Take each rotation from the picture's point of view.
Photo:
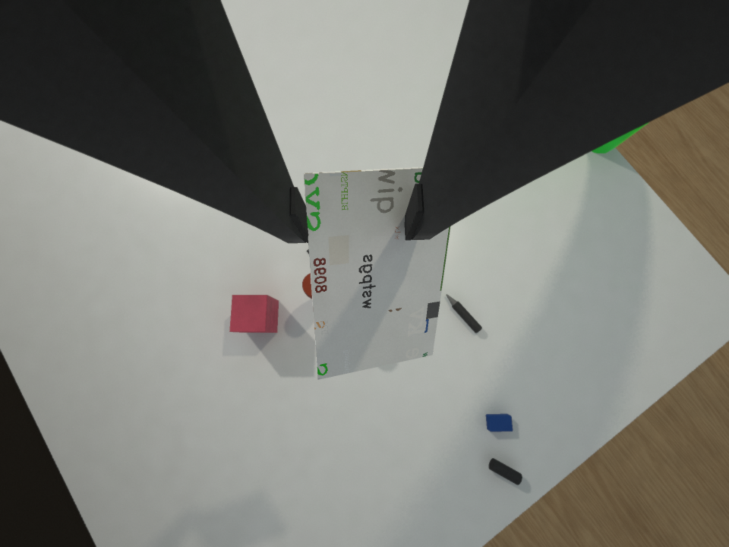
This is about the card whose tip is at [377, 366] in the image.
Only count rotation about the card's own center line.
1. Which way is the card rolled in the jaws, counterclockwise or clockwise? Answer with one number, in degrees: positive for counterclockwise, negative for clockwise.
+17
